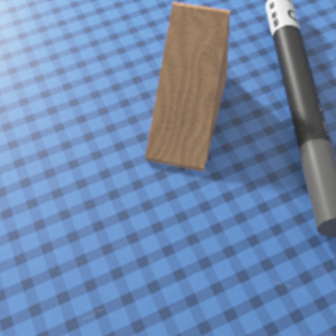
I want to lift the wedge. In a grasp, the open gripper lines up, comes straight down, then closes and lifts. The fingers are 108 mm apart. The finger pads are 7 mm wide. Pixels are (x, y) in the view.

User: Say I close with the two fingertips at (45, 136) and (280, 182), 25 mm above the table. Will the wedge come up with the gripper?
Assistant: No
